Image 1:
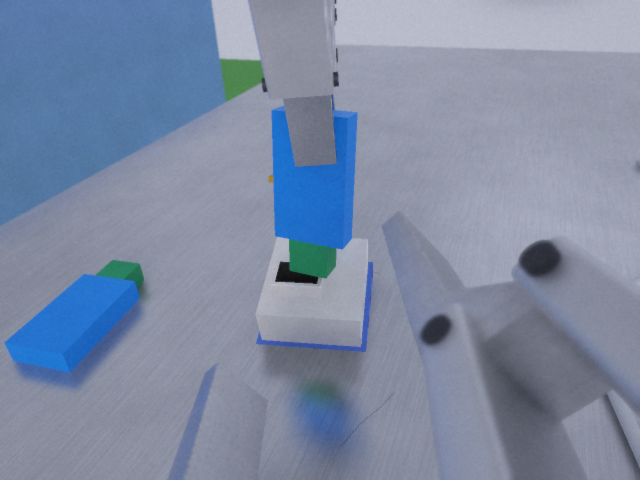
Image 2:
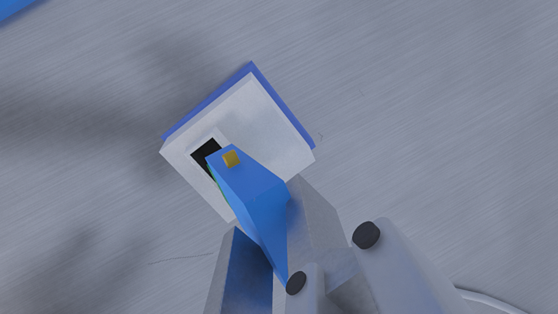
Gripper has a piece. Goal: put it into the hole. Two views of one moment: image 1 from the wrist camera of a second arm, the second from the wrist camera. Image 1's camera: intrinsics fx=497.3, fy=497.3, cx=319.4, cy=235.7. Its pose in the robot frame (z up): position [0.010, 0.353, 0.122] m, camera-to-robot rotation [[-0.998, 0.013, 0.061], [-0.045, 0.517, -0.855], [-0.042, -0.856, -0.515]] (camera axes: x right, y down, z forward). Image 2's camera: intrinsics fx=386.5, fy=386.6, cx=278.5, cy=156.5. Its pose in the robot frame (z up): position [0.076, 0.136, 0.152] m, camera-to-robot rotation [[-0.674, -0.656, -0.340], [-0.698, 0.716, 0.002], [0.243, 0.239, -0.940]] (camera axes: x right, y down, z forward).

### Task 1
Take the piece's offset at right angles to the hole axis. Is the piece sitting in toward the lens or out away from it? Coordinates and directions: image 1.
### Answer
in

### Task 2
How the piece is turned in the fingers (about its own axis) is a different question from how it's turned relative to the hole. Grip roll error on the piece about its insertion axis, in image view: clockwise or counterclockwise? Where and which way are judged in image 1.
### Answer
clockwise

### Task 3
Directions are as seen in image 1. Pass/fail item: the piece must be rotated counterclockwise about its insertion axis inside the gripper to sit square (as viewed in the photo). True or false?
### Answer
True

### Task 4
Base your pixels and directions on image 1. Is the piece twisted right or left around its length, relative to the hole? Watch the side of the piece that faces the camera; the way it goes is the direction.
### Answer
left

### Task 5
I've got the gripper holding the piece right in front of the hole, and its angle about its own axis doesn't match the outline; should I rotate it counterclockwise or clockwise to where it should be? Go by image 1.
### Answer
Rotate it 14° counterclockwise.

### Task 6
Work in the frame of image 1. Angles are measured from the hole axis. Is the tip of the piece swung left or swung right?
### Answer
It's swung left.

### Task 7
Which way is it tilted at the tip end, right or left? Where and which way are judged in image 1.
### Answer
left

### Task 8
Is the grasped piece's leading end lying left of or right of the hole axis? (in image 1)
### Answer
right

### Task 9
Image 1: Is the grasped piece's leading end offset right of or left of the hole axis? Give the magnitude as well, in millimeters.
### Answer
right, 7 mm

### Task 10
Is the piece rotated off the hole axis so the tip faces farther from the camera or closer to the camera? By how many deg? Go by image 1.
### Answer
closer, 17°
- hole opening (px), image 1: [298, 272]
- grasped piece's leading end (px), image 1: [312, 269]
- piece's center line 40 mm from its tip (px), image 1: [313, 190]
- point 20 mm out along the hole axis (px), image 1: [293, 242]
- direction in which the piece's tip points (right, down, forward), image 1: [-0.01, 0.90, 0.43]
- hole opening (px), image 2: [216, 162]
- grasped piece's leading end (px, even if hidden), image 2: [227, 175]
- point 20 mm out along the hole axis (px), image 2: [212, 182]
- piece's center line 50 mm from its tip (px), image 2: [261, 212]
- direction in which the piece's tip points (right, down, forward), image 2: [-0.35, -0.20, 0.92]
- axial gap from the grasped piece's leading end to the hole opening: 2 mm
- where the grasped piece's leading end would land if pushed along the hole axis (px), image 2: [227, 173]
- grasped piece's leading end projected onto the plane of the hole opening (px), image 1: [313, 272]
